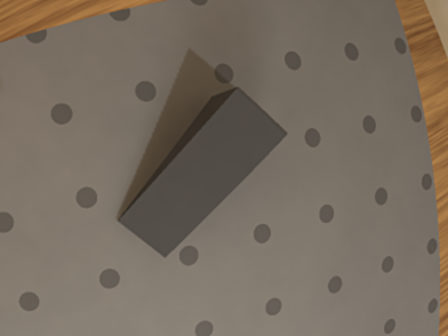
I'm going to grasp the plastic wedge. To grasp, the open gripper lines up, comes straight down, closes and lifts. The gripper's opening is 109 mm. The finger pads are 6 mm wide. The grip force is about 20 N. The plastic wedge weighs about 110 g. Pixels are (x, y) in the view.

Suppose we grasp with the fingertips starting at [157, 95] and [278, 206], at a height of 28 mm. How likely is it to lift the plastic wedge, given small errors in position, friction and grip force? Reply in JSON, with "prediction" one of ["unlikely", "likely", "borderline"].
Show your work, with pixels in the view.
Way in: clear.
The fingers overlap it by 9 mm from their tips.
Width at the pads: 42 mm
Once gripped, the pads press on it head-on.
Weight: about 110 g
Center of mass: [210, 158], 6 mm horizontally from the middle of where it's gripped
The pads can hold that.
Answer: {"prediction": "likely"}
